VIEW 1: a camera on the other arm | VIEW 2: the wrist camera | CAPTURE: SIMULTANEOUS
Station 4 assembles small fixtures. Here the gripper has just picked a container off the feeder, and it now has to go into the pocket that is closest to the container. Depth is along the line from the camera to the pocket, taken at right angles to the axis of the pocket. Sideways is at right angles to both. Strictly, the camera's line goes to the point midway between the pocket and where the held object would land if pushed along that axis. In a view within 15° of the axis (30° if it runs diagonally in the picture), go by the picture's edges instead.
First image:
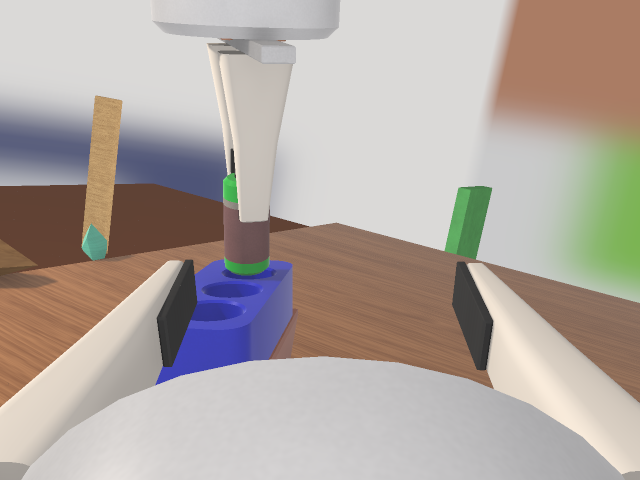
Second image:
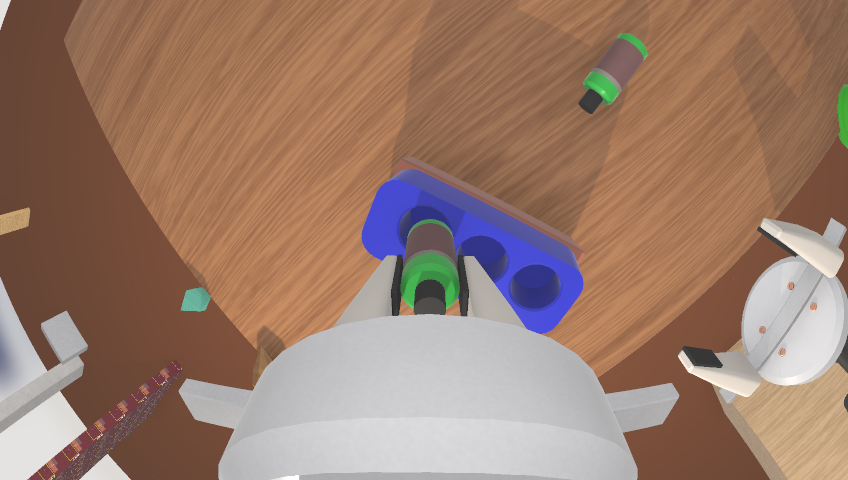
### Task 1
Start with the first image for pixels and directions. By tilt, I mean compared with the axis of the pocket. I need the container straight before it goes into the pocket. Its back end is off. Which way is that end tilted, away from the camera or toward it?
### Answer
Toward the camera.
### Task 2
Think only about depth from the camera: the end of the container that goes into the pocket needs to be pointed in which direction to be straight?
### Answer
Toward the camera
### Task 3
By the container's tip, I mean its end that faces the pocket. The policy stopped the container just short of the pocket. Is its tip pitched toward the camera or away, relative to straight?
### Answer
Its tip is pitched away from the camera.
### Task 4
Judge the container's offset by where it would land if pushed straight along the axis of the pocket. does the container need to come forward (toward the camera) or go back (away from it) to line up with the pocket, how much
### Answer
back, 4 mm
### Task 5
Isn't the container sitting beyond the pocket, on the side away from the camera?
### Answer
No
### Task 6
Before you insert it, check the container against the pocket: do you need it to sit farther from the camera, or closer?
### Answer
Farther
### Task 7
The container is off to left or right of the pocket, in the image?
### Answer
Left
